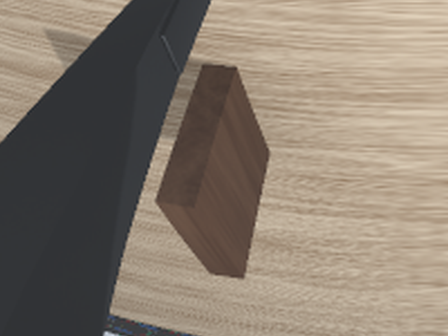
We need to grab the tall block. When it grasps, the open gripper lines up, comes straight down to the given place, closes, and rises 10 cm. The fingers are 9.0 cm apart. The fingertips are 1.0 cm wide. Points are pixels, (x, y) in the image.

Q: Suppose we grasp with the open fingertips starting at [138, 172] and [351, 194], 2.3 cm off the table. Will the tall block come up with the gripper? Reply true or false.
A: true
